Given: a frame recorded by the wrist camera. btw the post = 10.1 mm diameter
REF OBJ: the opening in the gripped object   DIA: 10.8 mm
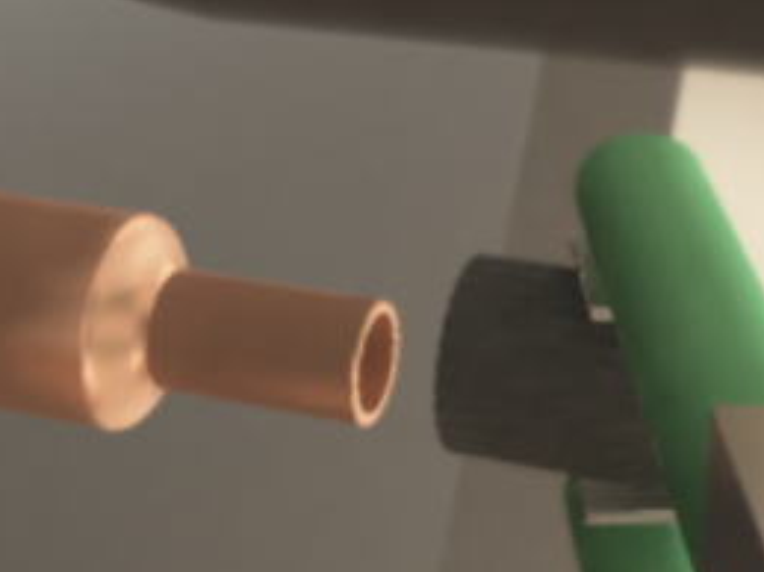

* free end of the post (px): [376, 363]
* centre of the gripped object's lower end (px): [466, 352]
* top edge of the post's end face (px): [386, 301]
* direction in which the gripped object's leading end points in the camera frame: [-0.94, -0.11, 0.32]
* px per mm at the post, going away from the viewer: 4.0
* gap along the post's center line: 6 mm
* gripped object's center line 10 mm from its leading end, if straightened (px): [585, 372]
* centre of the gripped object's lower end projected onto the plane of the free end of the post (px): [396, 340]

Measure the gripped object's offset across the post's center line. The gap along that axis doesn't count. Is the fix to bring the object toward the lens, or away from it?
Toward the lens, 4 mm.

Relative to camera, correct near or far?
Near

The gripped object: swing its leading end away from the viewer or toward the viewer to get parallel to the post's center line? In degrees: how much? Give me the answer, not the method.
0.0°
